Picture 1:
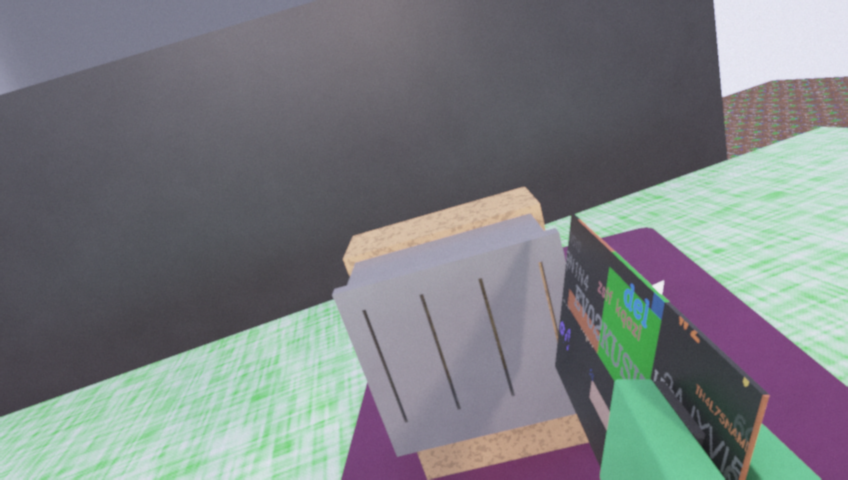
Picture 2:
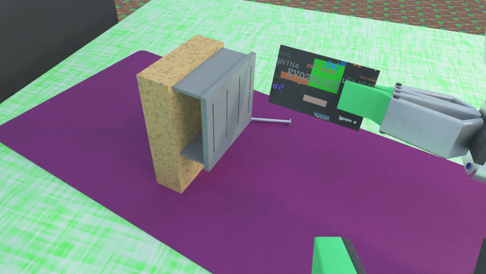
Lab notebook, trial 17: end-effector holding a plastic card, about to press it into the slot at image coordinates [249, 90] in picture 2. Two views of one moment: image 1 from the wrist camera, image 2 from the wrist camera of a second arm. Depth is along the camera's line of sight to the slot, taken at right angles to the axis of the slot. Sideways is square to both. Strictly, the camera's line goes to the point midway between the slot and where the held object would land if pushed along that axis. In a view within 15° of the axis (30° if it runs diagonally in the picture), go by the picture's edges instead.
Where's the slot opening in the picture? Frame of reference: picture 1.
(555, 325)

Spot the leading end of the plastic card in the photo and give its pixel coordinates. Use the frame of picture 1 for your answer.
(563, 294)

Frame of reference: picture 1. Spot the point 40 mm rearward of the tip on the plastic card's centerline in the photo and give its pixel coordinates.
(609, 366)

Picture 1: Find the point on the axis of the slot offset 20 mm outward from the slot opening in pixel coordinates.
(570, 354)

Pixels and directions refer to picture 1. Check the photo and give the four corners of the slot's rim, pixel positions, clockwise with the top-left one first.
(538, 264), (542, 263), (570, 380), (566, 381)

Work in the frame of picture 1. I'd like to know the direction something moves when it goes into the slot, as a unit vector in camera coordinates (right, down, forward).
[0.00, -0.33, 0.94]

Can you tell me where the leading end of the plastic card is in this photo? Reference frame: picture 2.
(274, 74)

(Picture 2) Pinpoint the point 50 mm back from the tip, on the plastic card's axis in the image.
(327, 89)

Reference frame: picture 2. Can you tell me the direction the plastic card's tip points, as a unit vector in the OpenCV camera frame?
[-0.89, -0.33, 0.32]

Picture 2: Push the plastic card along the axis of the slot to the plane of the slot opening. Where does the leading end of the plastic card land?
(251, 67)

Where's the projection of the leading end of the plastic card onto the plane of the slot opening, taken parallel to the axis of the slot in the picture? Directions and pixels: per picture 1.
(546, 267)

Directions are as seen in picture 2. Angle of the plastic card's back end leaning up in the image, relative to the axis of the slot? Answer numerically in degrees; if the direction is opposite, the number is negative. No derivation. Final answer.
0

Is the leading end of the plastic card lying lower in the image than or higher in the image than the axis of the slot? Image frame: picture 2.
higher

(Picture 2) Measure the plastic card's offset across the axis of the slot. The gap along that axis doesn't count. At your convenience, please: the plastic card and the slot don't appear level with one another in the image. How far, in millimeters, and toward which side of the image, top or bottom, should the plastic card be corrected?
Toward the bottom, 21.4 mm

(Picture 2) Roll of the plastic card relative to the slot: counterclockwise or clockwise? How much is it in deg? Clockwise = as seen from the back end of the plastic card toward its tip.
clockwise, 17°

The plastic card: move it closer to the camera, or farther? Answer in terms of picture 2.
Farther

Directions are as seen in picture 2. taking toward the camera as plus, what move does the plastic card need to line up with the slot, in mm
-12.3 mm
